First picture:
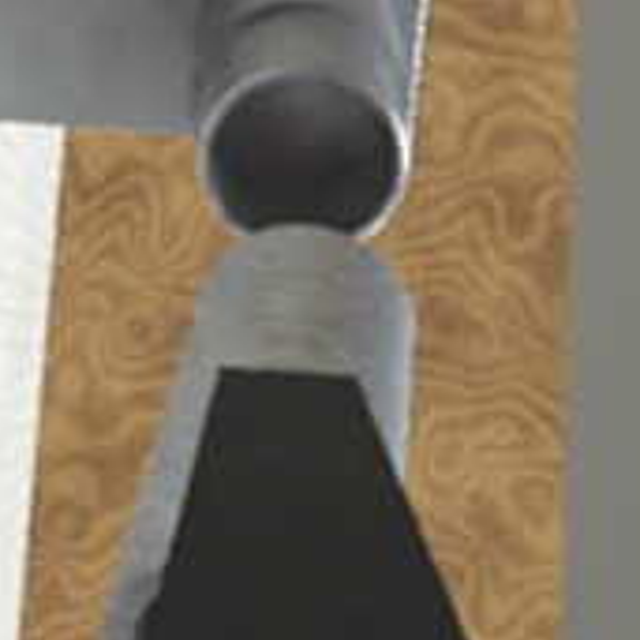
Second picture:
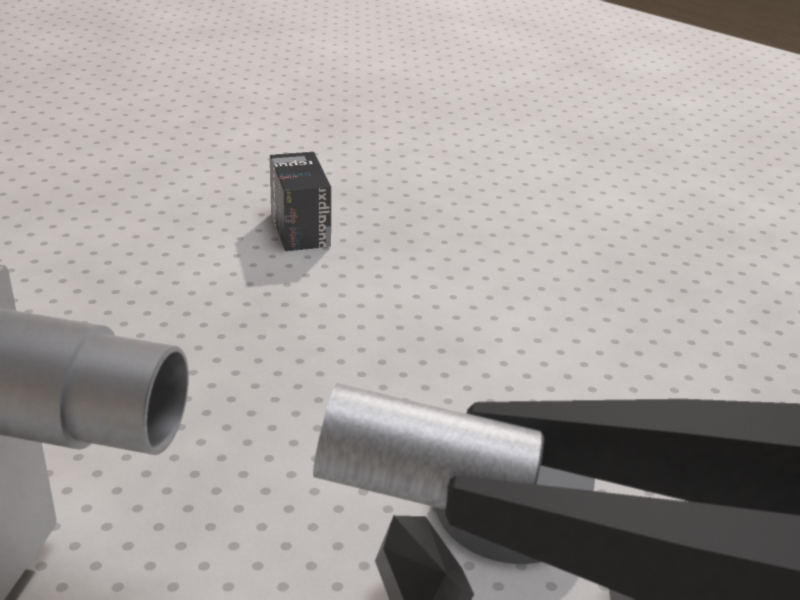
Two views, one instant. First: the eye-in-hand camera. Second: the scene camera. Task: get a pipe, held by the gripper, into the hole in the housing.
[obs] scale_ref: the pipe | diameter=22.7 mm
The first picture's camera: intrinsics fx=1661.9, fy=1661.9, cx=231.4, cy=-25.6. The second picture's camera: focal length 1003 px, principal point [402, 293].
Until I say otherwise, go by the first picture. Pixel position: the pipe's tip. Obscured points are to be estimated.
[304, 322]
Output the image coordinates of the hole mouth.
[302, 163]
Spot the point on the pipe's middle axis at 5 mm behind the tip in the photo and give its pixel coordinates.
[299, 348]
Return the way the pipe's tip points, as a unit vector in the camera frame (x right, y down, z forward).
[0.14, -0.33, 0.93]
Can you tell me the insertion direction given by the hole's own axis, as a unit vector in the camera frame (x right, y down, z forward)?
[0.02, -0.31, 0.95]
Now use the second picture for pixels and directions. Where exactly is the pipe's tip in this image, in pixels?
[325, 430]
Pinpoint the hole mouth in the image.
[168, 400]
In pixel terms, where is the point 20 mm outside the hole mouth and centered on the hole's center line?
[247, 414]
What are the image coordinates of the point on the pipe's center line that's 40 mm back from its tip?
[492, 470]
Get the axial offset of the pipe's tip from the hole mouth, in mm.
39.3 mm
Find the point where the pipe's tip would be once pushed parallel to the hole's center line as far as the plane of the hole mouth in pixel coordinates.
[168, 402]
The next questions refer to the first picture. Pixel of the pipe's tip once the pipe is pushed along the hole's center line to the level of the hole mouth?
[296, 165]
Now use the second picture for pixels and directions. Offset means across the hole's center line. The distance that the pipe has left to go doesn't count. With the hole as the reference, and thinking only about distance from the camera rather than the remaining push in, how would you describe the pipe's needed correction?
Closer to the camera
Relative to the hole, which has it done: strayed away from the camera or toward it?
away
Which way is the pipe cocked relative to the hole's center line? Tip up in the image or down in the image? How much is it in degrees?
up, 4 deg
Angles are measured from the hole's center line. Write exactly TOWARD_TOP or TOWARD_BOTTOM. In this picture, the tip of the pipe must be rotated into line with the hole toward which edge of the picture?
TOWARD_BOTTOM
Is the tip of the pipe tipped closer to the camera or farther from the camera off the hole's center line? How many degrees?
closer, 6 deg
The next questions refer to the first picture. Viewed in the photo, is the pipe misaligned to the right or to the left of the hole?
Left
